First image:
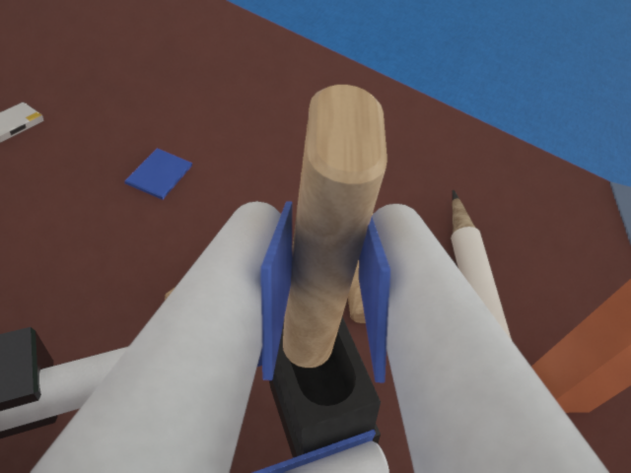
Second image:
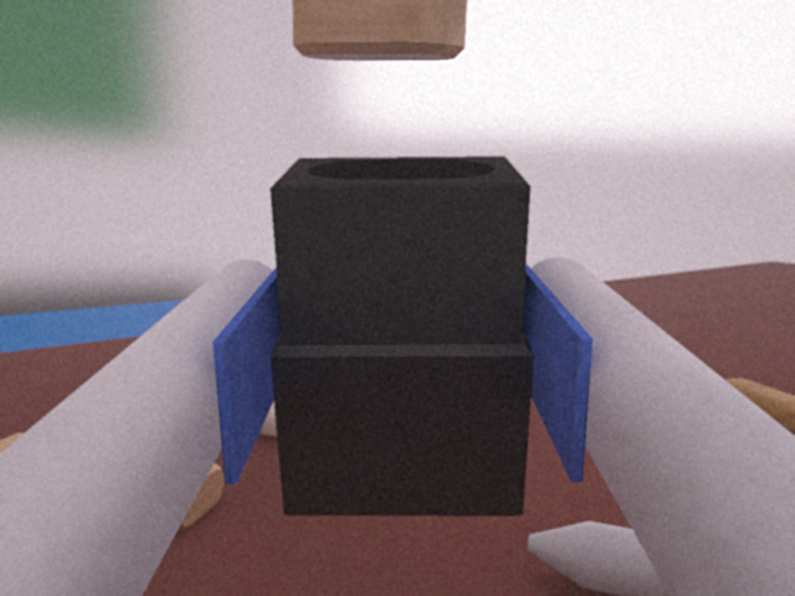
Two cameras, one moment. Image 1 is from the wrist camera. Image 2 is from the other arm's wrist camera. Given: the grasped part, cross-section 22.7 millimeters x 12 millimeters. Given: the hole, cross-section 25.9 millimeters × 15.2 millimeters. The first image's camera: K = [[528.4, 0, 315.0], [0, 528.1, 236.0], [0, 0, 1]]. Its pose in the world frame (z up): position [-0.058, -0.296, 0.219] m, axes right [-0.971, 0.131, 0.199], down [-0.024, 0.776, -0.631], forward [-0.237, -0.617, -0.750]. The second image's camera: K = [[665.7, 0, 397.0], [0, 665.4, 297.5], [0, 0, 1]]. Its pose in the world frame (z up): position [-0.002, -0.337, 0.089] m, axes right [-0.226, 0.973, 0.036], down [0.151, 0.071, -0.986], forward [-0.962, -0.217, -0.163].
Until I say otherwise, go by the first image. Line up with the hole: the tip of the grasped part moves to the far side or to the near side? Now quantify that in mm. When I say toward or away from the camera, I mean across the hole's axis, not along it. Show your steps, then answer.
The first image: leading end at (307, 327), hole at (319, 359)
The second image: leading end at (377, 57), hole at (400, 168)
Let g be the gap along the axis, d the offset away from the first image's camera, and s the offset to the right in the first image
s ≈ -2.9 mm
In the first image it looks 7.9 mm out along the axis: 0.43 g + 0.9 d + 0.02 s = 7.9
In the second image it looks 13.9 mm out along the axis: 0.98 g + 0.06 d + 0.16 s = 13.9
Solving: g = 14.5 mm, d = 1.9 mm
So: 1.9 mm to the near side

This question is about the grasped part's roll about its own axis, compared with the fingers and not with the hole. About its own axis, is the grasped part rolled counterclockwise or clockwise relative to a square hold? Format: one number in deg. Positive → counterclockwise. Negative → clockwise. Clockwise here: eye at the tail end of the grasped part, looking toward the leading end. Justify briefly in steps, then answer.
Across its leading end, its midline runs from (288, 325) to (327, 328)
Square in the fingers, that would run from (288, 325) to (327, 328)
So it's rolled about 0°
So: 0

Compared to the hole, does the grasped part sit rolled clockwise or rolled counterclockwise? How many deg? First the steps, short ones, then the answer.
Across its leading end, its midline runs from (288, 325) to (327, 328)
Matched to the hole, that would run from (289, 331) to (325, 322)
So it's rolled about 21° clockwise
So: 21° clockwise

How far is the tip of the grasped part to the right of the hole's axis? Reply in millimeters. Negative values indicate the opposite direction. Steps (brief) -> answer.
Leading end at (307, 327), hole at (319, 359)
Gap along the axis ≈ 14.4 mm
Pushed straight in, it lands at (308, 353)
Its miss has a component of 10.9 px left
Scale that way ≈ 3.71 px/mm
Offset = 10.9 / 3.71 = 2.9 mm
So: -2.9

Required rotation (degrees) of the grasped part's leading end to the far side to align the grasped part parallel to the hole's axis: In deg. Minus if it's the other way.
0

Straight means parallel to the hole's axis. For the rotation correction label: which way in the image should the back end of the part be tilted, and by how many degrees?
Left, 6°
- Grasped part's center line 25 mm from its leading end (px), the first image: (319, 270)
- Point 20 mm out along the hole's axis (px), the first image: (319, 322)
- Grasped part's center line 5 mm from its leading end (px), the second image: (378, 15)
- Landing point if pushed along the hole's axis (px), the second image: (379, 171)

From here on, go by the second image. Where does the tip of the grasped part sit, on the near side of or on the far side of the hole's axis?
Near side
